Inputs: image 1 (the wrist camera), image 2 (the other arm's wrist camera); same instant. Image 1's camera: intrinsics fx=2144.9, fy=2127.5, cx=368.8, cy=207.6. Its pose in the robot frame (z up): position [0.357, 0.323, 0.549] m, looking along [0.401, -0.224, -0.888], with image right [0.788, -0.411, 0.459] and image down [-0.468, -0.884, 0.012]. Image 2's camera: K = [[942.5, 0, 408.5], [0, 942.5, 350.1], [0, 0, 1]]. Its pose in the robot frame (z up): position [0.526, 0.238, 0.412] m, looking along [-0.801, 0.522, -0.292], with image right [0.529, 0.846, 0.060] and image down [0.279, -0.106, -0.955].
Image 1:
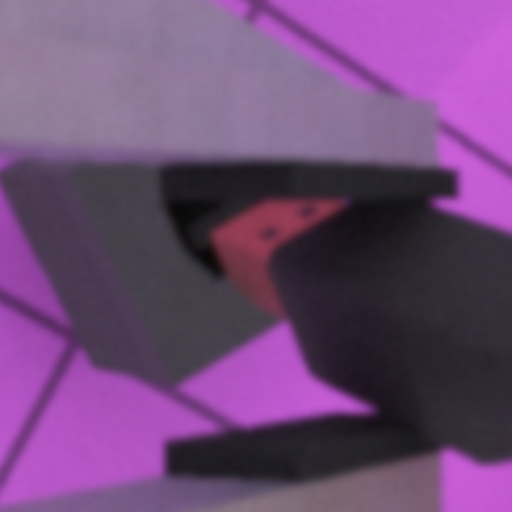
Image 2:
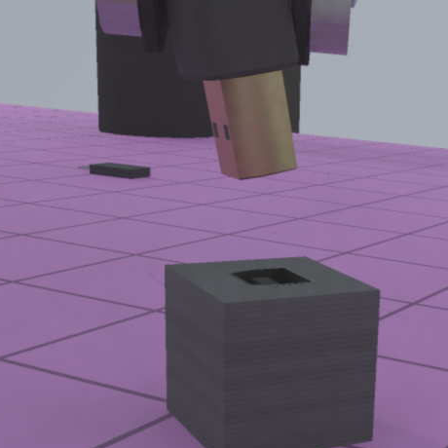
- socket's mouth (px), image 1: [227, 221]
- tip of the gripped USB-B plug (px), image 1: [267, 248]
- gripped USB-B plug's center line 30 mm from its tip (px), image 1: [488, 343]
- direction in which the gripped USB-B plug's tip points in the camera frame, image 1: [-0.52, -0.19, 0.83]
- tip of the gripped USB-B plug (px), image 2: [257, 171]
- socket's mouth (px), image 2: [269, 277]
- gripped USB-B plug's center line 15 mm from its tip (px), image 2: [234, 45]
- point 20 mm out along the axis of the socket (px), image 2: [272, 113]
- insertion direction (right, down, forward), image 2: [-0.06, 0.95, 0.29]
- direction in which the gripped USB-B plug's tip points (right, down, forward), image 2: [0.12, 0.92, 0.38]
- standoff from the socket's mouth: 12.8 mm
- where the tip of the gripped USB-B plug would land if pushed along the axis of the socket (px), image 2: [256, 272]
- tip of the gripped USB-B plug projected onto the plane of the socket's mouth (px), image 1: [203, 243]
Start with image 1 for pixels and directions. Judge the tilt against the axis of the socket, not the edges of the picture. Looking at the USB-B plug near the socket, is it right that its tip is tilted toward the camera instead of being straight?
Yes
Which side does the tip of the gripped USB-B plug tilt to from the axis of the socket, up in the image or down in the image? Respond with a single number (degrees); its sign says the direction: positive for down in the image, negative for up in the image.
-10
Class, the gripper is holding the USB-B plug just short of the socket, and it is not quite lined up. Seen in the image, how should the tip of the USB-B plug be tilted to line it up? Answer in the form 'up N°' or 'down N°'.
down 10°
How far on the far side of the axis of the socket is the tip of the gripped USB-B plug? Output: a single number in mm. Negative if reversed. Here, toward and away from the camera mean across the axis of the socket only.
-2.0
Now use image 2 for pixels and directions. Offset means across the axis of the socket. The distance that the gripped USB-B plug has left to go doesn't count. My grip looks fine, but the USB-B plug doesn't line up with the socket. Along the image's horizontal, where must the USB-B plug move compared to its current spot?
To the right of it.
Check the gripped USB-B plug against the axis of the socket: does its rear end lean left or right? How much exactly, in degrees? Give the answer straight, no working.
left, 11°
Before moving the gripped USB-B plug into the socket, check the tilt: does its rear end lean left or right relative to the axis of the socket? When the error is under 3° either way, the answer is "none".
left
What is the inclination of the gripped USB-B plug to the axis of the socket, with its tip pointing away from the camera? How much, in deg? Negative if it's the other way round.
4
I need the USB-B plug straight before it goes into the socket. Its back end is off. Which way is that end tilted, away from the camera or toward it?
Toward the camera.
